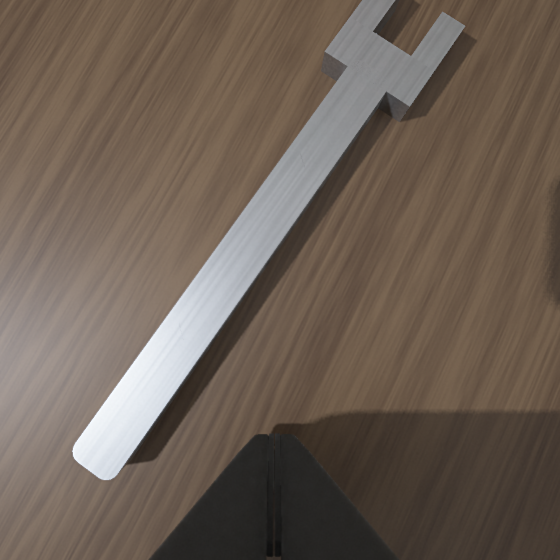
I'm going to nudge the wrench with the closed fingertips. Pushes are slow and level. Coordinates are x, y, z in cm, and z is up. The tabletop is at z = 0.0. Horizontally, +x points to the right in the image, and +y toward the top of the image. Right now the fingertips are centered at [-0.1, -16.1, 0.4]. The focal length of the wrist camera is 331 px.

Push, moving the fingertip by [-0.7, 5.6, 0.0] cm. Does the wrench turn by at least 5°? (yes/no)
yes

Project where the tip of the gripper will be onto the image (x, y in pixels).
[251, 240]

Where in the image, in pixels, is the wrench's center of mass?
[283, 199]

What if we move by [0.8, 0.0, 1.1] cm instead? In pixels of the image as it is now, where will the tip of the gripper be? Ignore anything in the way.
[307, 456]

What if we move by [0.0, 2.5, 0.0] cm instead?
[274, 346]

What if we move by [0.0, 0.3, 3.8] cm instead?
[274, 510]
